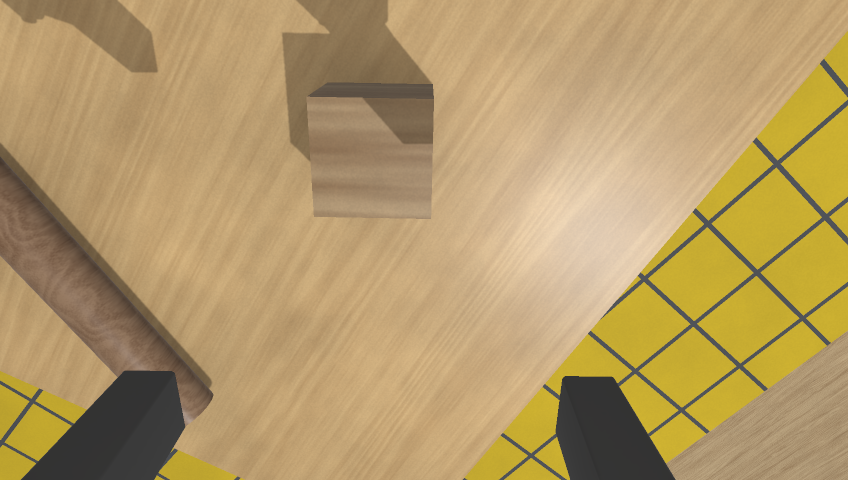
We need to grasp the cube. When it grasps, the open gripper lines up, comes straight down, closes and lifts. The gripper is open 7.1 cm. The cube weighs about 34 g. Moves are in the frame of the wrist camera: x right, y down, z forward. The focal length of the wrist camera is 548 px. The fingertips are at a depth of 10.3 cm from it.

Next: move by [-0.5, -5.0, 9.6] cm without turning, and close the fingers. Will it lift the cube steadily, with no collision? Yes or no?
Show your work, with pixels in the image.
Open fingertips: [284, 184] and [479, 187]
Their height above the table: 1.6 cm
Way in: clear.
The fingers overlap it by 2.2 cm from their tips.
Width at the pads: 3.8 cm
Once gripped, the pads press on it head-on.
Weight: about 34 g
Center of mass: [376, 146], 1.6 cm horizontally from the middle of where it's gripped
The pads can hold that.
Answer: Yes
